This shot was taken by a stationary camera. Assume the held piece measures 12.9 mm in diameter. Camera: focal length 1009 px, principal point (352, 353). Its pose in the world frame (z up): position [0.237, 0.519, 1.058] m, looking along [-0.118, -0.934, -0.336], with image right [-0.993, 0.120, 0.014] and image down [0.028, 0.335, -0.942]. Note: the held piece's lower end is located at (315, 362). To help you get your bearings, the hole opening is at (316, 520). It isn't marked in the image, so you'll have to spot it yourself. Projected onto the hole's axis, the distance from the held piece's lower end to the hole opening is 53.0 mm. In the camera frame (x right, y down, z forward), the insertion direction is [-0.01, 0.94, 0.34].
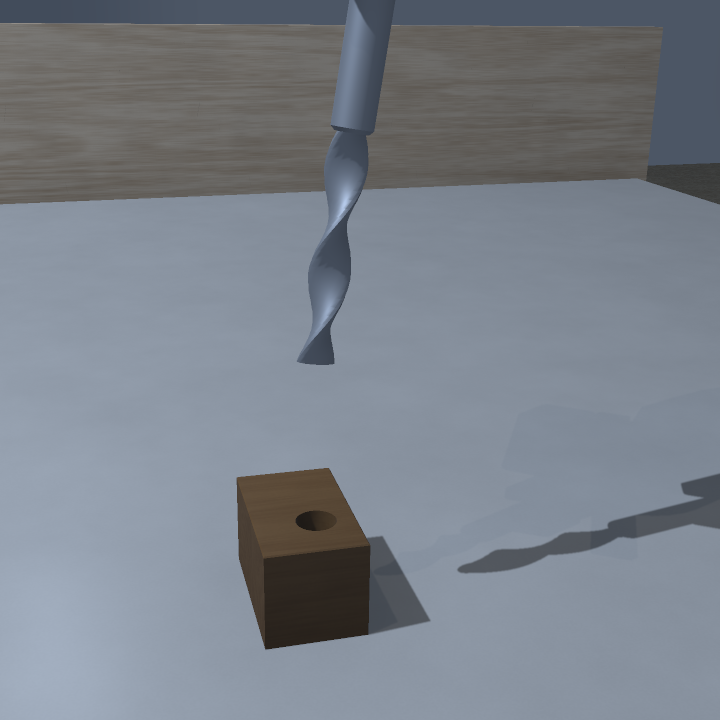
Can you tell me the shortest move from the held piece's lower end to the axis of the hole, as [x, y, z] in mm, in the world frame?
[0.1, 3.6, 0.0]
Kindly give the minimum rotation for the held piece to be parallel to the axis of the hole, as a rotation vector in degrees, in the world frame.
[-5, 9, 0]
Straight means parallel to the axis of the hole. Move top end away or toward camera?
toward
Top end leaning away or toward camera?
away
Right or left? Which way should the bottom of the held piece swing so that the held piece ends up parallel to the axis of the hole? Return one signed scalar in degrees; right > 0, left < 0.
8.5
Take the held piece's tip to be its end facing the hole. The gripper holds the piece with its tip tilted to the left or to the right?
The tip is tilted to the left.
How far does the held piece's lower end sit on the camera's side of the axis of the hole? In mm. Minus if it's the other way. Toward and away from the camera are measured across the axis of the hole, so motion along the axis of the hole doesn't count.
-3.6
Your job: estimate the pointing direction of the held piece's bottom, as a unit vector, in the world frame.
[0.16, 0.08, -0.98]
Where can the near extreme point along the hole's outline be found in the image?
(316, 530)
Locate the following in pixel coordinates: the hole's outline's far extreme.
(316, 510)
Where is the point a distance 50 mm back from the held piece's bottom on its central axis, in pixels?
(341, 200)
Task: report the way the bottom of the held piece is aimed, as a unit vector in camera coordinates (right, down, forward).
[-0.16, 0.96, 0.24]
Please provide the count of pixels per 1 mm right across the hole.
3.1
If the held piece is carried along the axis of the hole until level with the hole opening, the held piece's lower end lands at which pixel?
(315, 515)
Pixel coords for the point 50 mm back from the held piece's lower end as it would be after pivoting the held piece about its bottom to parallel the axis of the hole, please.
(315, 200)
